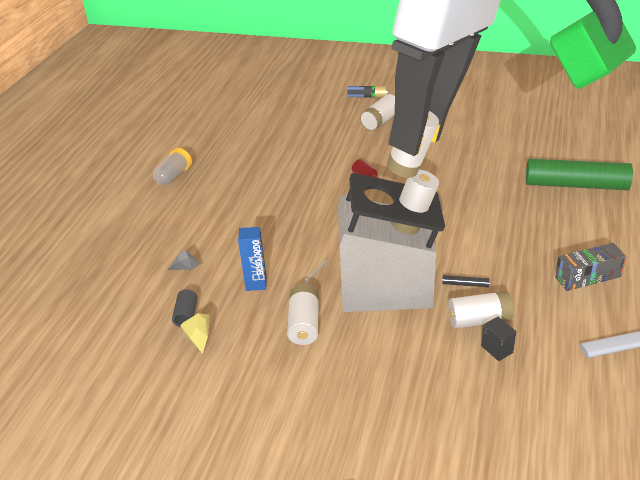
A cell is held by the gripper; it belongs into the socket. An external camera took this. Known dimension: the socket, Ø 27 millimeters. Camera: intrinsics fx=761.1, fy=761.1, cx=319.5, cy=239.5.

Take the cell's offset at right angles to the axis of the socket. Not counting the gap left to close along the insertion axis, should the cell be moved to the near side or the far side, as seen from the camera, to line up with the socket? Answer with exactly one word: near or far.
far
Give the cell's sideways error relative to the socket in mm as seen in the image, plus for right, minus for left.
+9.1 mm
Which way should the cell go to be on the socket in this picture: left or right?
left
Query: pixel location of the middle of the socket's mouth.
(379, 195)
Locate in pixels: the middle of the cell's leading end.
(402, 167)
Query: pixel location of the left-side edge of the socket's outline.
(364, 189)
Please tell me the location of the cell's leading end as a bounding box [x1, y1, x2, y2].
[386, 157, 417, 178]
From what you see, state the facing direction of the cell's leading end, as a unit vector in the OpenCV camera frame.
[-0.26, 0.72, 0.65]
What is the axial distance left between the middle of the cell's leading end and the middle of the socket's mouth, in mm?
33.7 mm
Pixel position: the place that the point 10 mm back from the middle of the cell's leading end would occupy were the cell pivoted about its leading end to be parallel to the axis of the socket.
(406, 157)
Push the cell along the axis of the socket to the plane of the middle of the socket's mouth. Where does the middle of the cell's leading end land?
(389, 200)
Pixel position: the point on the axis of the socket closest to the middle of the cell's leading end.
(392, 162)
